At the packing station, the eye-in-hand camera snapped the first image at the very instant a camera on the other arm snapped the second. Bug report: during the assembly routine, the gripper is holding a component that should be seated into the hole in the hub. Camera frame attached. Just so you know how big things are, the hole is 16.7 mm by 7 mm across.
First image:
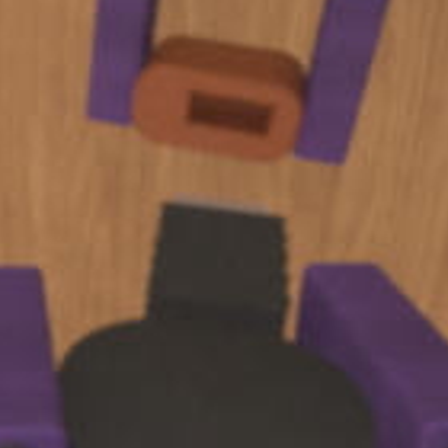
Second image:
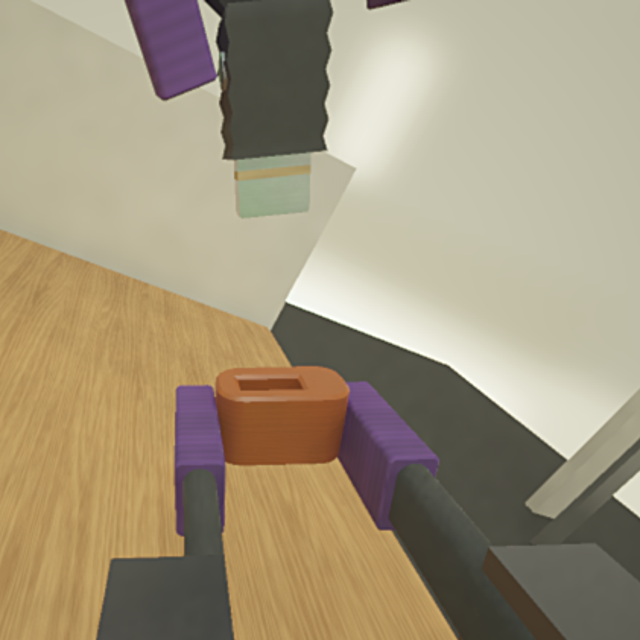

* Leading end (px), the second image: [272, 213]
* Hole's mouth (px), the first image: [229, 115]
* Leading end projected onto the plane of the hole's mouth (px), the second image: [260, 384]
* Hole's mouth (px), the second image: [270, 382]
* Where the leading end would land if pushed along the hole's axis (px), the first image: [243, 113]
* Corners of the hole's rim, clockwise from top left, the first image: [191, 93], [273, 107], [266, 138], [186, 123]
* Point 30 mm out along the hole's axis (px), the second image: [279, 270]
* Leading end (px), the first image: [219, 212]
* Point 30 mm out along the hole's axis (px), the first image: [211, 180]
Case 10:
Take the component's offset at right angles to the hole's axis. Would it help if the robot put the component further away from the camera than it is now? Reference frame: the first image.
Yes
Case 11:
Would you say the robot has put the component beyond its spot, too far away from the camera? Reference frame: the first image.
No
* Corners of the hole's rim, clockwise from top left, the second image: [237, 376], [298, 375], [304, 387], [240, 389]
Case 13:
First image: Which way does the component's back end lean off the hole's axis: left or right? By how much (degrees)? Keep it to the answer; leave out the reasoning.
Right, 5°
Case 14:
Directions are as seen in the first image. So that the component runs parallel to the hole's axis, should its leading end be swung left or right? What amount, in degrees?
Right, 5°
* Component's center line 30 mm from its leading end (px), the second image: [270, 49]
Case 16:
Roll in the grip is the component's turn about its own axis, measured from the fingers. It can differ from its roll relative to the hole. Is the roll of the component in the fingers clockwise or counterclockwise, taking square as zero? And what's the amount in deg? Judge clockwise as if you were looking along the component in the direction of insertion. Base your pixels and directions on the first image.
Clockwise, 1°
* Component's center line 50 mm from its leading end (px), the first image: [206, 413]
